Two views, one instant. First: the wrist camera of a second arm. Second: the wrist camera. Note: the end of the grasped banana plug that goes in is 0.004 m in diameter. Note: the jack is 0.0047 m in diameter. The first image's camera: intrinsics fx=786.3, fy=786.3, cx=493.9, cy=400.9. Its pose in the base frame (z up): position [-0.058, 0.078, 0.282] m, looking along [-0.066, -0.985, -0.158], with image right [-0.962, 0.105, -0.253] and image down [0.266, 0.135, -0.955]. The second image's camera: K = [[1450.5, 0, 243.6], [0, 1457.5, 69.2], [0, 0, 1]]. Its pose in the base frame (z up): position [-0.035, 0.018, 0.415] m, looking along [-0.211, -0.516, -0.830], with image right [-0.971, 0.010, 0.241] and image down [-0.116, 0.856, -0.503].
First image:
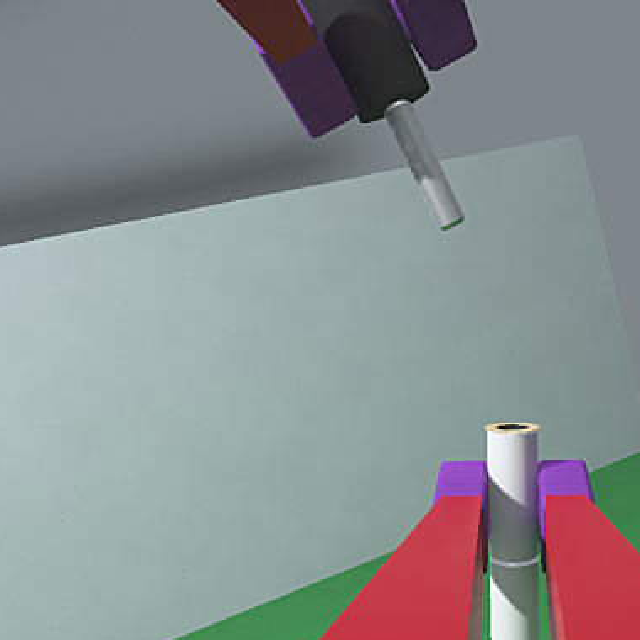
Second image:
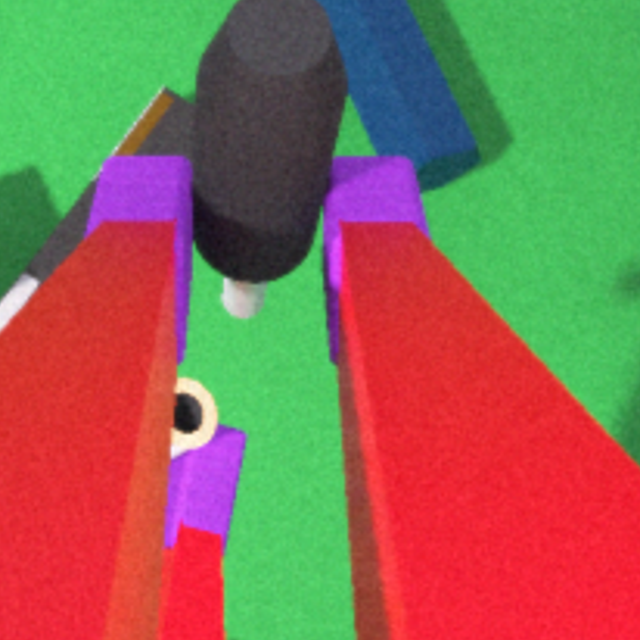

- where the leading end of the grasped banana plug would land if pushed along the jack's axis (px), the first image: [459, 427]
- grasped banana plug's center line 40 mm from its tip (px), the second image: [269, 99]
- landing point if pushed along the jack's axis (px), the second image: [123, 385]
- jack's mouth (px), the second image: [185, 413]
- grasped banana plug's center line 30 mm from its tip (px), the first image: [354, 19]
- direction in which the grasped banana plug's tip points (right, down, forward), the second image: [-0.05, 0.50, 0.87]
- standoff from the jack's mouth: 0.029 m
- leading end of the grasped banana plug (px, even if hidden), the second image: [243, 300]
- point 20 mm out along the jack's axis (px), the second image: [270, 359]
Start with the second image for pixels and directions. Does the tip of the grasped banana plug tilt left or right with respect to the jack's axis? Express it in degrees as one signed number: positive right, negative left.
+25
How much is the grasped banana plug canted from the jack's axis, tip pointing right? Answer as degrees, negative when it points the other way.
+25
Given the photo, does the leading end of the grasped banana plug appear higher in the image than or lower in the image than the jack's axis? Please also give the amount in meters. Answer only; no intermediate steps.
higher, 0.002 m
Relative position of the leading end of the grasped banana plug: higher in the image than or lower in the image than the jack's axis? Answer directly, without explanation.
higher
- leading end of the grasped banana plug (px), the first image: [453, 226]
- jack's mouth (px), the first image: [512, 427]
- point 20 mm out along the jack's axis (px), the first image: [510, 288]
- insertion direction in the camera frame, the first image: [0.02, 0.99, 0.15]
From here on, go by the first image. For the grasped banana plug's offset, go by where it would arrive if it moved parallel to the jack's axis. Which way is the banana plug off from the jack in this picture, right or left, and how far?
Left, 8 mm
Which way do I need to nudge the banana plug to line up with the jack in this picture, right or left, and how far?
Right, 8 mm
